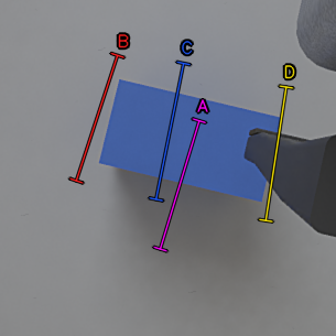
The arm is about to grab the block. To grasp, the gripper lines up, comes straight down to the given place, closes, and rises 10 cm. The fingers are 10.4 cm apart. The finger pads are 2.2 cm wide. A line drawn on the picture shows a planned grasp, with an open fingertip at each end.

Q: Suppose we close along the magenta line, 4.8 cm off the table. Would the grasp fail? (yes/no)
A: yes
